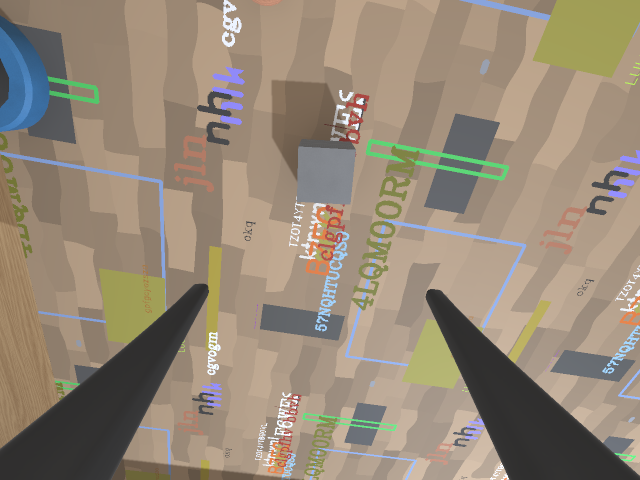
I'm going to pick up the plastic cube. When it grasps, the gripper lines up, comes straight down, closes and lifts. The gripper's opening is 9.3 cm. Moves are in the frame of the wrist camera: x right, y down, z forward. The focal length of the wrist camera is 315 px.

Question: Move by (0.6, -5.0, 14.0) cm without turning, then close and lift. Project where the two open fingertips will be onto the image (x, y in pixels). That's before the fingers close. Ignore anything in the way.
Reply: (272, 206) and (378, 209)

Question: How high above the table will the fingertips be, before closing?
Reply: 2.8 cm

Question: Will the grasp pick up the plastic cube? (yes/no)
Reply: no
